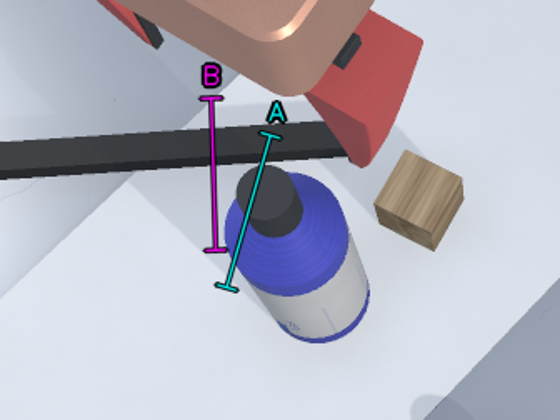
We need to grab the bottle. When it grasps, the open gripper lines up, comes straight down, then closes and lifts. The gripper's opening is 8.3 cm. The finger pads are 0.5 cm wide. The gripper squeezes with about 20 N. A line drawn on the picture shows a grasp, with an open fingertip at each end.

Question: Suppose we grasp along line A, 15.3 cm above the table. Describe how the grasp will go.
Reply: It slips out as the fingers close.
